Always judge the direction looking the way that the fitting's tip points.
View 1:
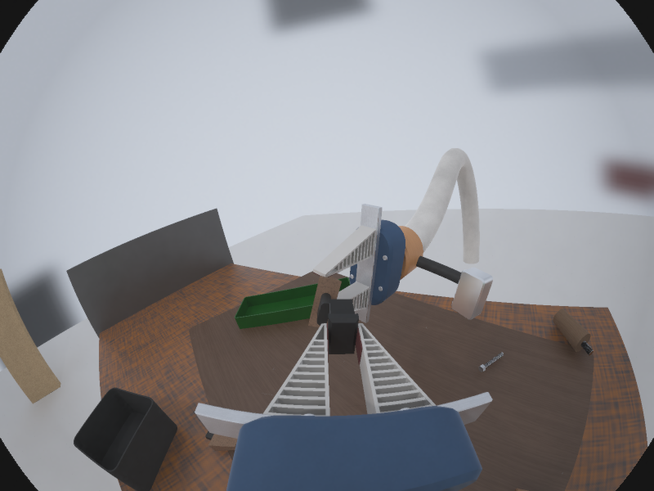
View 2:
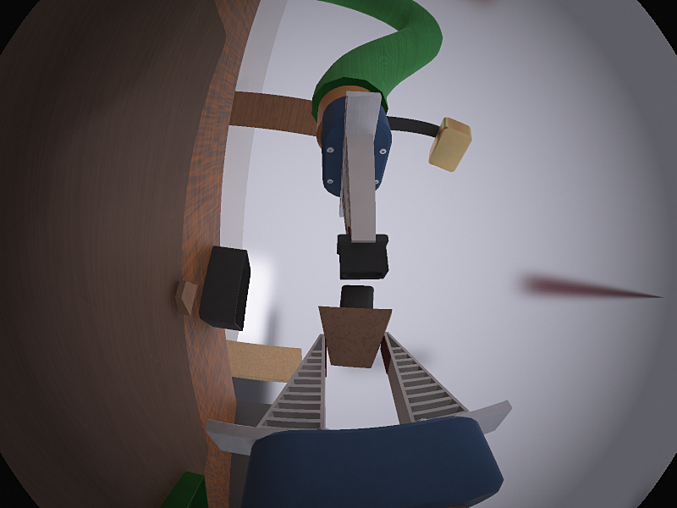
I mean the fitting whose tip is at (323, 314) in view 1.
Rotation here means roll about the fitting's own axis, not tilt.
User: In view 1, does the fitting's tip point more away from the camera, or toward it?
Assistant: toward
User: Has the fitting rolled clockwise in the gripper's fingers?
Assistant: no
